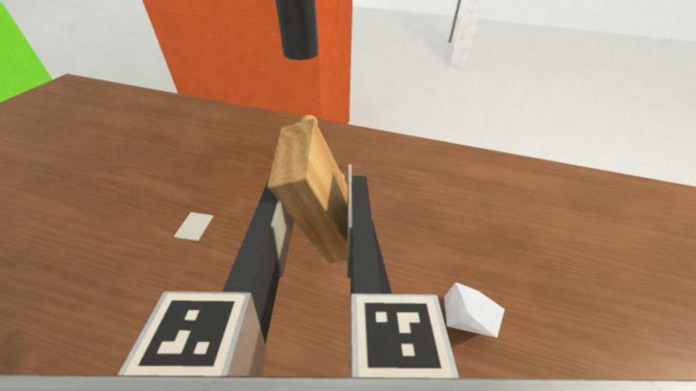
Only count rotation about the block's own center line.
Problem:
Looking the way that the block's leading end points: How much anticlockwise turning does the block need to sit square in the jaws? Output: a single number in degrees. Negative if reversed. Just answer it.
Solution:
-20
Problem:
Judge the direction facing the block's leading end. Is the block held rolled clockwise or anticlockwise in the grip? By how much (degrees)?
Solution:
20° clockwise
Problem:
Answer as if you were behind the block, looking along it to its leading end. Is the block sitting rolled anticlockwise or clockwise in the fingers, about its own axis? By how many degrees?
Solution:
20° anticlockwise
